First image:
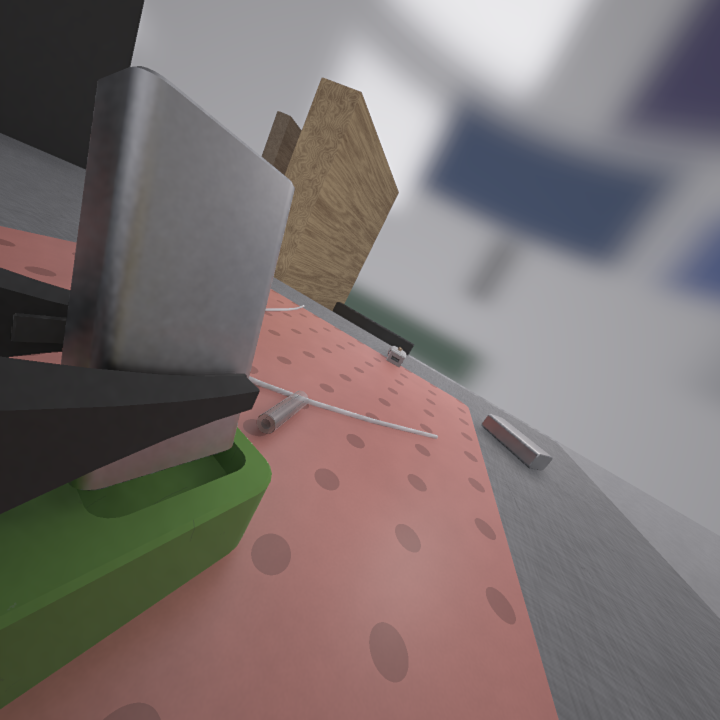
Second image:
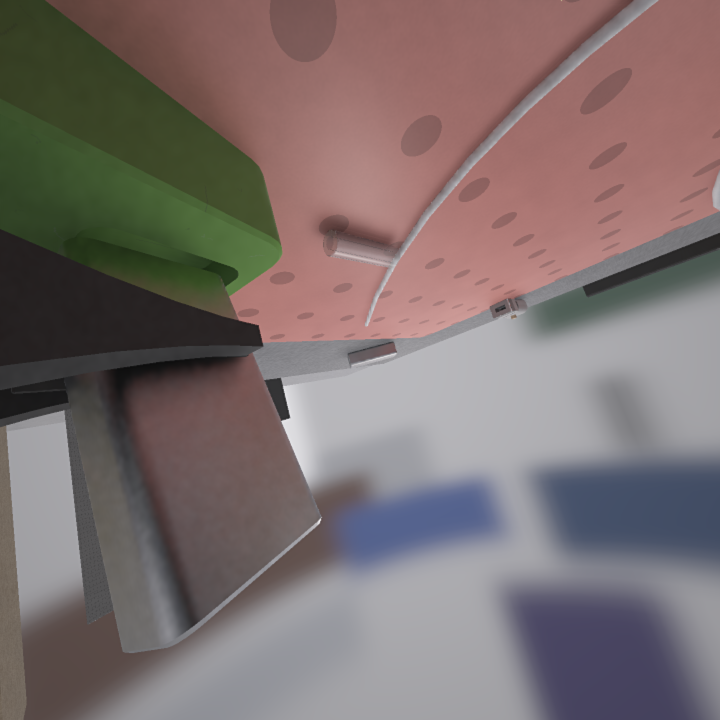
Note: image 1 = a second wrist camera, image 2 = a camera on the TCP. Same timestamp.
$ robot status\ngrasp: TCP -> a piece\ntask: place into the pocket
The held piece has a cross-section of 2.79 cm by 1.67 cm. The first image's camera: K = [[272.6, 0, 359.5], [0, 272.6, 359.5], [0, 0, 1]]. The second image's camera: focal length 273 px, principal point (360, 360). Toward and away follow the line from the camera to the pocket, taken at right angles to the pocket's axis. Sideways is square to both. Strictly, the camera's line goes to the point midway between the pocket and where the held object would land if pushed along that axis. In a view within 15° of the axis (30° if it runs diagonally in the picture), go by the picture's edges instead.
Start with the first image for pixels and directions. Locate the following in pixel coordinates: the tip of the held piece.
(155, 448)
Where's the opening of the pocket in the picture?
(170, 457)
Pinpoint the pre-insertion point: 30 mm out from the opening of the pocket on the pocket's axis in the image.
(213, 341)
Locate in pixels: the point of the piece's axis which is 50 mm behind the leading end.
(203, 201)
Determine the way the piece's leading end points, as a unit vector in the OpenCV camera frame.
[-0.29, 0.95, 0.15]
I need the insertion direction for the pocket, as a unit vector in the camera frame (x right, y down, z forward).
[-0.46, 0.85, 0.26]
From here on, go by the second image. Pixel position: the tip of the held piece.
(146, 282)
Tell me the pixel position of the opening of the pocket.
(162, 272)
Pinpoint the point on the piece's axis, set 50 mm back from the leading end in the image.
(222, 512)
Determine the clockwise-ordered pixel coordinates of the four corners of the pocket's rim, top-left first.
(87, 219), (246, 271), (204, 302), (51, 273)
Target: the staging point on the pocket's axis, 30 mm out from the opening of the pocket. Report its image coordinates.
(185, 398)
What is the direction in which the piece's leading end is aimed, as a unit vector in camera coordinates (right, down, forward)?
[-0.45, -0.86, 0.24]
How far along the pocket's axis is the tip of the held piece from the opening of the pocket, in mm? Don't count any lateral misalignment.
4 mm
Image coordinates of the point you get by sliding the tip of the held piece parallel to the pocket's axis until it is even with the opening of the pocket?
(143, 266)
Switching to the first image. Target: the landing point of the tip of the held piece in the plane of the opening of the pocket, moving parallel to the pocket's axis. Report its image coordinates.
(150, 461)
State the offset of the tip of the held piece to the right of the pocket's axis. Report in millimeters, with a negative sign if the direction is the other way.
-3
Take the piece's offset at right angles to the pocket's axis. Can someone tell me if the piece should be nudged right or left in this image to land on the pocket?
It should be nudged right.
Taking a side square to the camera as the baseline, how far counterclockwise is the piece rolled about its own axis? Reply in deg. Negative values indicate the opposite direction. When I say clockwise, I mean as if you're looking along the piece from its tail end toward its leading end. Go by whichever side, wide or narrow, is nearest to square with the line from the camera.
28
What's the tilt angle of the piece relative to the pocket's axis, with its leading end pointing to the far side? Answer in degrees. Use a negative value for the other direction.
-11
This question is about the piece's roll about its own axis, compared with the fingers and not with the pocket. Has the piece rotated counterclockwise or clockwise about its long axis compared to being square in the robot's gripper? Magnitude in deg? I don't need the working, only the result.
0 deg
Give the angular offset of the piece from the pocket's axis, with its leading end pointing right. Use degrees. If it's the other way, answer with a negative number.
7
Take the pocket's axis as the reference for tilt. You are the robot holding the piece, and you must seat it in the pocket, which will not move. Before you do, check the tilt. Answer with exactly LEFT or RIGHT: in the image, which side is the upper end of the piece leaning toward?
LEFT
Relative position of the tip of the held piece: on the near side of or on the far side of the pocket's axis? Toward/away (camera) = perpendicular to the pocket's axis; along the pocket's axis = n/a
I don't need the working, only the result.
Near side
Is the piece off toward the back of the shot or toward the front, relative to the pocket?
Toward the front
